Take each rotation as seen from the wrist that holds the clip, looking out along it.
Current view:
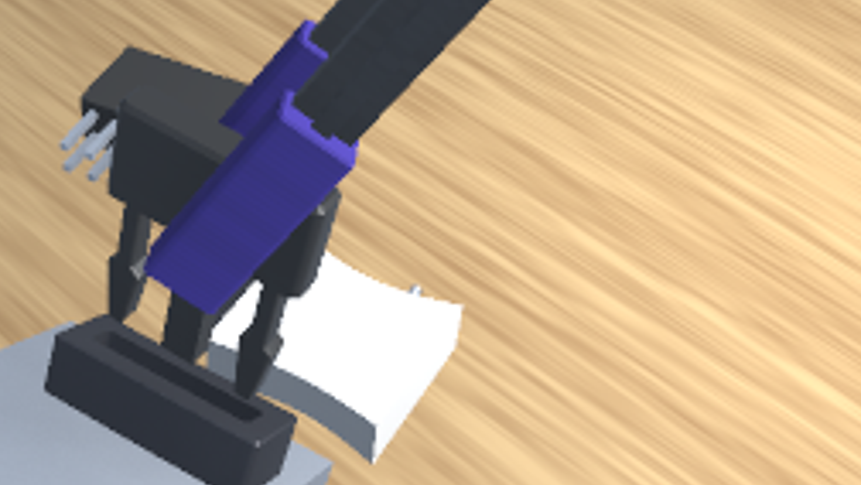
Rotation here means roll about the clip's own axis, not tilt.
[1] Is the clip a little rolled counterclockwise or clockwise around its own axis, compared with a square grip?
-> Clockwise
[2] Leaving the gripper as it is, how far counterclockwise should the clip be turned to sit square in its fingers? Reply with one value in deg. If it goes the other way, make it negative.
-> +22
